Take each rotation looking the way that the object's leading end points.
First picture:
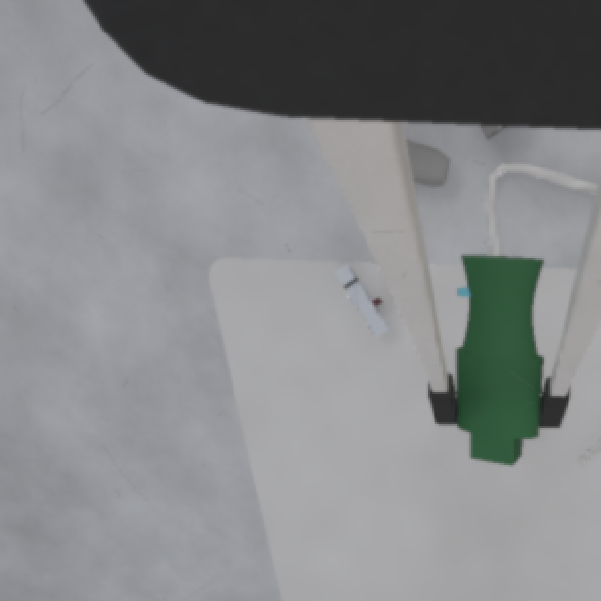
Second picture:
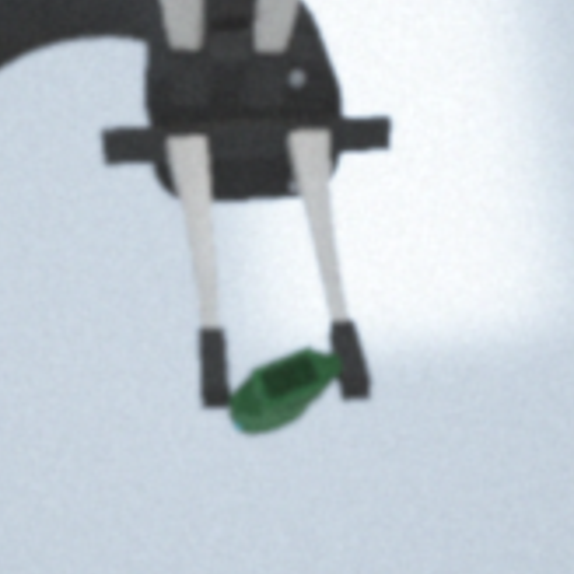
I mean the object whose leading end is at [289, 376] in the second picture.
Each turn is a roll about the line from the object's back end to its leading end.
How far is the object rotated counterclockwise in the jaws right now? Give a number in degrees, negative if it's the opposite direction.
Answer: -19
